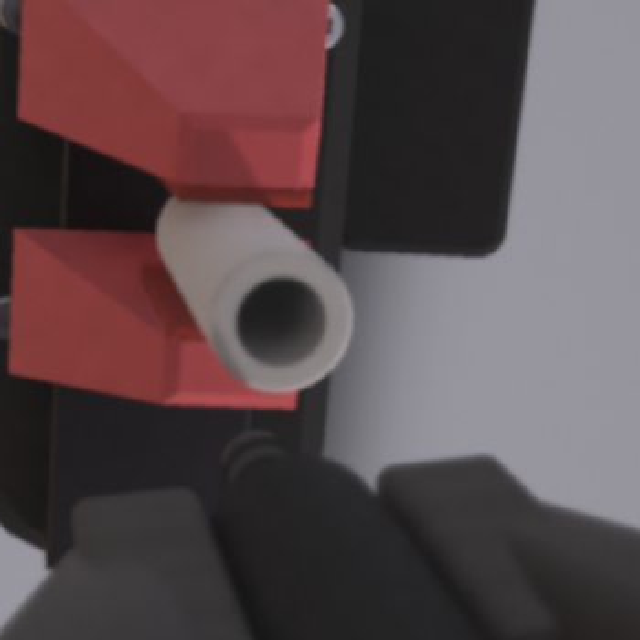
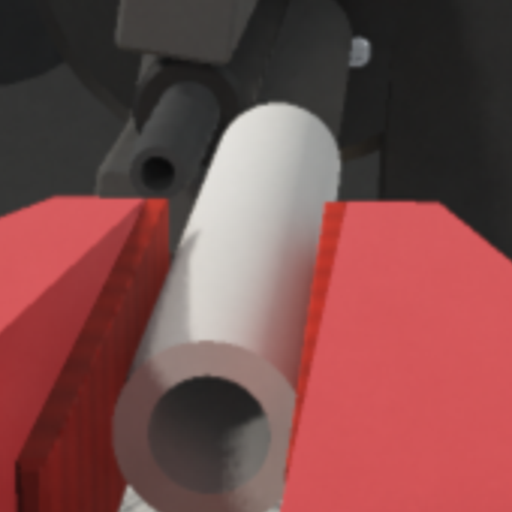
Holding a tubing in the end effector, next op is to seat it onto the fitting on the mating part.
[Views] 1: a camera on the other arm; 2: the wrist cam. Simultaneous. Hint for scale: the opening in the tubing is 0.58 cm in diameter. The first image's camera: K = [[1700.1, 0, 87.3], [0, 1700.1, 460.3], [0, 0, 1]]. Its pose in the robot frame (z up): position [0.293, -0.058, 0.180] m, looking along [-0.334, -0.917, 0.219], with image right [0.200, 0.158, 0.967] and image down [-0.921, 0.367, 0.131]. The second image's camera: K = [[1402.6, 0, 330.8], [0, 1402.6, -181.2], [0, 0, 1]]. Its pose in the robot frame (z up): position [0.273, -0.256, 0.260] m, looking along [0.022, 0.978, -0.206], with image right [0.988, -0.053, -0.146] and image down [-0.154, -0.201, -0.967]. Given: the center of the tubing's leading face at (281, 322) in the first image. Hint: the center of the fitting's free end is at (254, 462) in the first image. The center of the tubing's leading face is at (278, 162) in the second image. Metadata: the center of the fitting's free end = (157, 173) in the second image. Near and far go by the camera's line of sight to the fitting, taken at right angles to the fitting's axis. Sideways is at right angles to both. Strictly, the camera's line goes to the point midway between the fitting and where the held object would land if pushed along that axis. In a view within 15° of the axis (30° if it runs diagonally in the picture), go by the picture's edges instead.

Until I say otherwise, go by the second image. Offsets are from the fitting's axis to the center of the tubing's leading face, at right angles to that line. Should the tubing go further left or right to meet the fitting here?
left

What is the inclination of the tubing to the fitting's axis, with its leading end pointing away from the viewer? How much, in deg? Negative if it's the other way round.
0

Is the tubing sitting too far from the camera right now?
No

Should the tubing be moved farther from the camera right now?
Yes

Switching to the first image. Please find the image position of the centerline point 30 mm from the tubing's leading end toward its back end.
(223, 250)

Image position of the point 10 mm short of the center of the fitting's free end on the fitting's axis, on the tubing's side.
(234, 423)

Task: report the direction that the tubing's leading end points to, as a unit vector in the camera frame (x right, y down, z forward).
[0.04, 0.27, -0.96]

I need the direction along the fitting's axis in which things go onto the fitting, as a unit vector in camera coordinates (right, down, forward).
[0.05, 0.27, -0.96]

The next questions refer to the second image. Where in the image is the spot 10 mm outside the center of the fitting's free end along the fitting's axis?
(132, 223)

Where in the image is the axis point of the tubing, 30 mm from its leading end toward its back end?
(231, 345)

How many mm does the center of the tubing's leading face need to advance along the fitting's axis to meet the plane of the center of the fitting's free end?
0.2 mm

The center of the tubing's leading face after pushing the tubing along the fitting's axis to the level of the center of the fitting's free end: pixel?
(278, 162)

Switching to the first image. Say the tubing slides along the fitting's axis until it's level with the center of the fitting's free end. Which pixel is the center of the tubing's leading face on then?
(281, 322)
